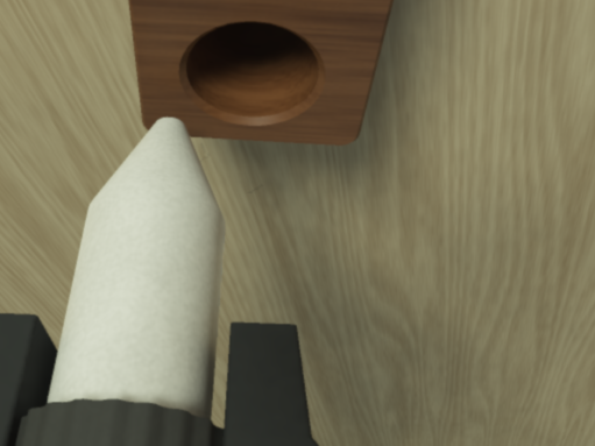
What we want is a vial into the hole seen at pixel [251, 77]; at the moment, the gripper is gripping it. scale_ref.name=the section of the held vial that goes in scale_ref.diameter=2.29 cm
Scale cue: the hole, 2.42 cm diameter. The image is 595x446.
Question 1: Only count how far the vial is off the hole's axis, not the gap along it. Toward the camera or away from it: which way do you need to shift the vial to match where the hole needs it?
Toward

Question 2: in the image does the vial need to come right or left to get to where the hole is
right

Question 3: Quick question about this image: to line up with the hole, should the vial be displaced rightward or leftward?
It should be displaced rightward.
